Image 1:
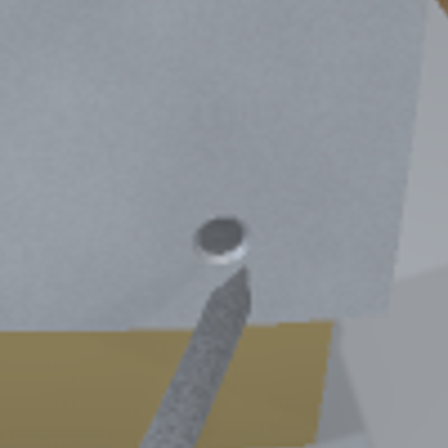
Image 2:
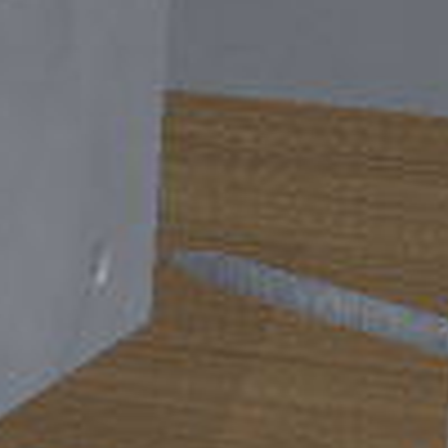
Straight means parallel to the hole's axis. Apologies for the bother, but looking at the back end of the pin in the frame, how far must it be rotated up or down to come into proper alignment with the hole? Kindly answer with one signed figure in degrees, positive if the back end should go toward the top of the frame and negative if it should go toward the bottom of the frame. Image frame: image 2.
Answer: +6°

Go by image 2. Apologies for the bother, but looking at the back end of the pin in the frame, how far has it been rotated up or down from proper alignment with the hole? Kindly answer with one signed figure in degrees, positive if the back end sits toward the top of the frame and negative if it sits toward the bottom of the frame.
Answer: -6°

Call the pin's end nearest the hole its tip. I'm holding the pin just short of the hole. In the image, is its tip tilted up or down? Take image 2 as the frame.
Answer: Up

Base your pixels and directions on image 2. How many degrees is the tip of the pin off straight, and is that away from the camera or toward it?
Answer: 20°, away from the camera

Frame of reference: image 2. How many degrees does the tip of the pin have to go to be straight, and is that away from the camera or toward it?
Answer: 20°, toward the camera

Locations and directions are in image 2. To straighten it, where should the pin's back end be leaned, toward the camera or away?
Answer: It should be leaned away from the camera.

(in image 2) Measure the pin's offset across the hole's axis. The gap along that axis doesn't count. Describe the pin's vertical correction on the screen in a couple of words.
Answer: Move it down

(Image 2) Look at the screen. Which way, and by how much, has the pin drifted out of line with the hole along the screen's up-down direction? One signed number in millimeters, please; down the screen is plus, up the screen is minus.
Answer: -2.3 mm
